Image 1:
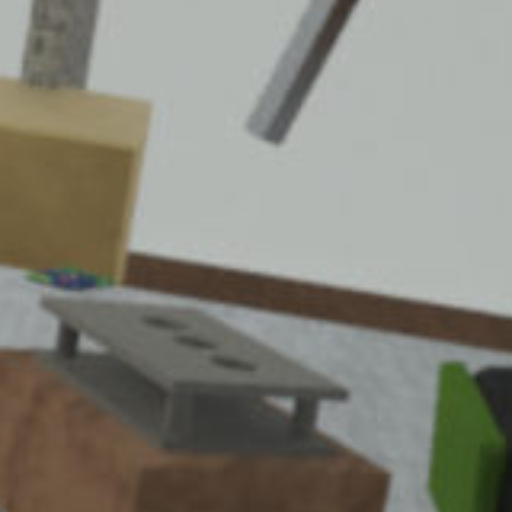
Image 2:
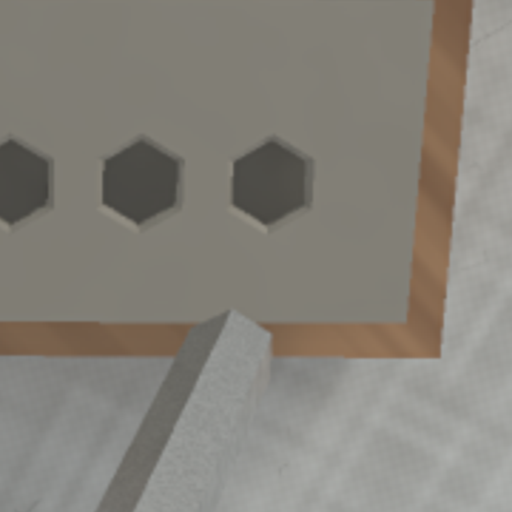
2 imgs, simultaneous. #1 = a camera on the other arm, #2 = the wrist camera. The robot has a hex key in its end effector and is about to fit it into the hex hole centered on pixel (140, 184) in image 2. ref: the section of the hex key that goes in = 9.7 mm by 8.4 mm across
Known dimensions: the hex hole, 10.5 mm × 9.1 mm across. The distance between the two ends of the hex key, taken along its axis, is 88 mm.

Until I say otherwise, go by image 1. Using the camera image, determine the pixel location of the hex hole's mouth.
(198,342)

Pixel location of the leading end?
(262,135)

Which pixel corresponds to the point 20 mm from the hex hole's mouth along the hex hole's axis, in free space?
(215,247)

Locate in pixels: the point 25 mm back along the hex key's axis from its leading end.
(320,26)

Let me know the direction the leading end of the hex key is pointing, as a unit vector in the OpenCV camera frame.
[-0.42, 0.84, 0.36]

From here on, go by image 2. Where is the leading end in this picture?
(231,350)

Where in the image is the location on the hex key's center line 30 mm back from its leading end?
(170,482)

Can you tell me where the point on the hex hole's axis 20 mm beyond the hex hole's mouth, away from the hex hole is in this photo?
(150,211)

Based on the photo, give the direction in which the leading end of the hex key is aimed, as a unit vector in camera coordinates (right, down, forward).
[0.28, -0.53, 0.80]

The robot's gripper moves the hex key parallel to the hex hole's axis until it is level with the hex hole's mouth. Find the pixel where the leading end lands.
(196,269)

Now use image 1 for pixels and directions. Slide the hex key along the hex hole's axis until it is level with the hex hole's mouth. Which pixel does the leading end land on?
(225,336)

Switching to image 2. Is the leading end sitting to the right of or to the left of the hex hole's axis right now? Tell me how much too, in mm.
right, 7.3 mm

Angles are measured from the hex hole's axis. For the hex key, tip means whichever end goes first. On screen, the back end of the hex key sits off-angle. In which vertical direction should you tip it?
Up

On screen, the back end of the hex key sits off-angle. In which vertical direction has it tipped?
Down

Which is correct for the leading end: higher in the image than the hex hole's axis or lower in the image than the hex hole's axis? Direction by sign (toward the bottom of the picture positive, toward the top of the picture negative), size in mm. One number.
10.3

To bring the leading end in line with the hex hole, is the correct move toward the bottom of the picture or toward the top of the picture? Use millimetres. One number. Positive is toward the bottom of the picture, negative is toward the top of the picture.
-10.3

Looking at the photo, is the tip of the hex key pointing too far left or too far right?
It's pointing too far right.

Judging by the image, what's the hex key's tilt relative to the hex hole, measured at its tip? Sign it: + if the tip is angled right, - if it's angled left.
16°

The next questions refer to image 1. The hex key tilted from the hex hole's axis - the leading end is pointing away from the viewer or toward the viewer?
away

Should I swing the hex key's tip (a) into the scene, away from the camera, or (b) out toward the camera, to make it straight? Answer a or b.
b

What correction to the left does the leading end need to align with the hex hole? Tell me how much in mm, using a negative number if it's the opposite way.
5.3

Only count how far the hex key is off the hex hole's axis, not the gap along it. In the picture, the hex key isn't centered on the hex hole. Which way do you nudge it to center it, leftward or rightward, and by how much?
Leftward, 5.3 mm
